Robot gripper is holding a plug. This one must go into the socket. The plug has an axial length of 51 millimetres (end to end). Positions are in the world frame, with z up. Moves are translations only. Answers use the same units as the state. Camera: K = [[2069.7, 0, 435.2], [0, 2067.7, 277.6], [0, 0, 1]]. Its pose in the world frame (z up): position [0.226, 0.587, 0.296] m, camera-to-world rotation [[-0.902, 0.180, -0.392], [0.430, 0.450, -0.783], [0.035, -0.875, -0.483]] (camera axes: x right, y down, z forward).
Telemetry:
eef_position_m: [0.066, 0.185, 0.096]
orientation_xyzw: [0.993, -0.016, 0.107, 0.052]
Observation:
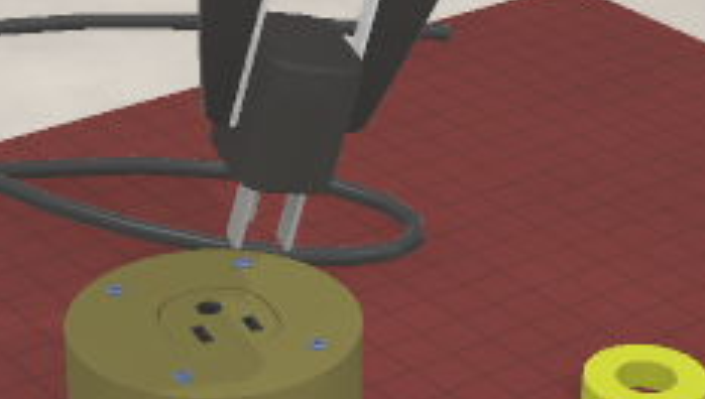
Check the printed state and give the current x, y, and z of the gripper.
[0.066, 0.185, 0.096]
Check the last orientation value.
[0.993, -0.016, 0.107, 0.052]
